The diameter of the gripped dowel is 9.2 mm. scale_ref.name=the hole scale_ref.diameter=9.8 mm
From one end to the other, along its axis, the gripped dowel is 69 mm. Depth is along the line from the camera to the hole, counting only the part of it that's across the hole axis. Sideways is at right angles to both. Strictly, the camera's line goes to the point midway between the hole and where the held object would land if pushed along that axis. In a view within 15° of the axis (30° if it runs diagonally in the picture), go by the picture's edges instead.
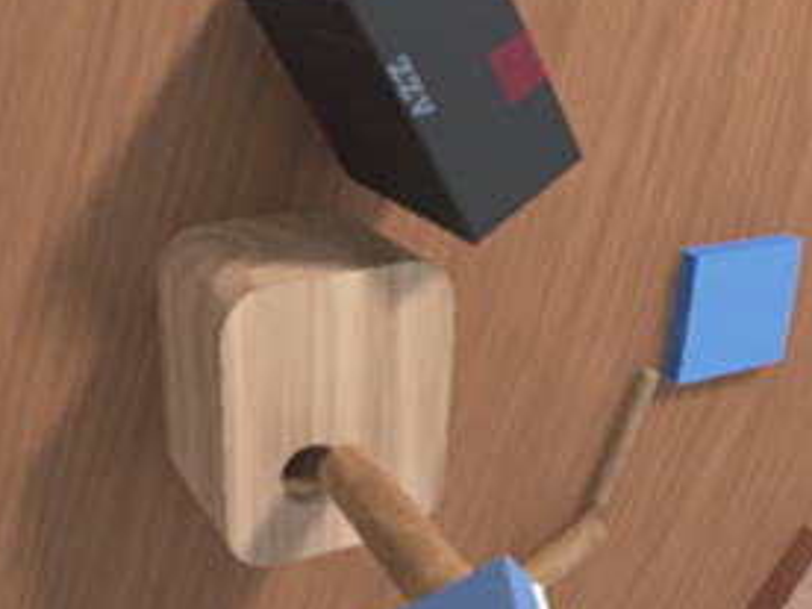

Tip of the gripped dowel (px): (345, 468)
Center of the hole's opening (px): (310, 474)
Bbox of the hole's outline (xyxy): [282, 447, 338, 501]
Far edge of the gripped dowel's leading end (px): (361, 485)
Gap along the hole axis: 5 mm
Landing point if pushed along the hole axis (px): (333, 455)
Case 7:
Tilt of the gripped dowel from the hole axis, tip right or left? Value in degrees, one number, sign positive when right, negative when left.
3
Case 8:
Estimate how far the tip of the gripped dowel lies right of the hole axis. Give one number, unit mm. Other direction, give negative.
5
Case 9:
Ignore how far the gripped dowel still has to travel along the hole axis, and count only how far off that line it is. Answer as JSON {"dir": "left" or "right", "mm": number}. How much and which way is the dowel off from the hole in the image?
{"dir": "right", "mm": 5}
